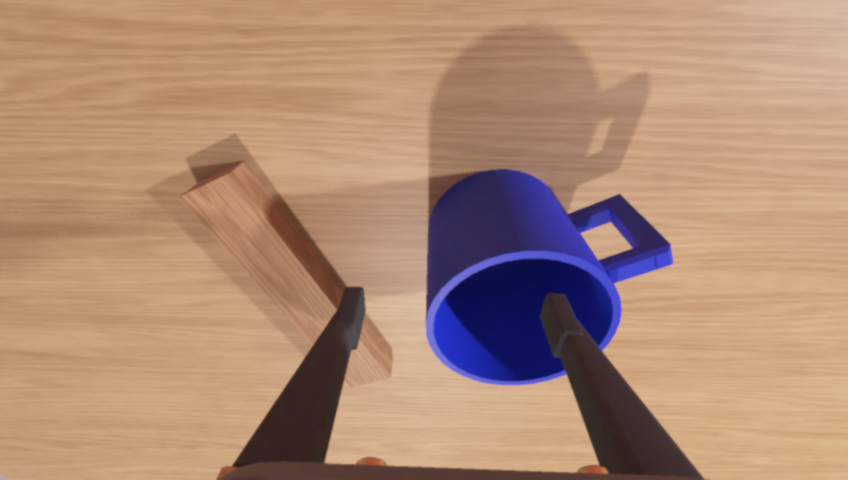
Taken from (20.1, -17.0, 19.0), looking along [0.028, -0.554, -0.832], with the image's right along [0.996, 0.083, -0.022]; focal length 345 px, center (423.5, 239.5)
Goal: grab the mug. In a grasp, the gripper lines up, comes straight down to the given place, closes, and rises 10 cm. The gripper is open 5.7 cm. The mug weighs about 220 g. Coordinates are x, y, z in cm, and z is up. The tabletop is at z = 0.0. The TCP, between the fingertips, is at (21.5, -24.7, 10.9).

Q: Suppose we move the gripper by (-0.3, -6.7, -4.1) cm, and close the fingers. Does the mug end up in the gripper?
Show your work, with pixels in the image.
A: Open fingertips: (373, 337) and (481, 341)
Their height above the table: 6.8 cm
Way in: clear.
The fingers overlap it by 1.4 cm from their tips.
Width at the pads: 0.9 cm
Once gripped, the pads press on it head-on.
Weight: about 220 g
Center of mass: (512, 260), 4.7 cm horizontally from the middle of where it's gripped
The pads can hold that.
Answer: Yes.
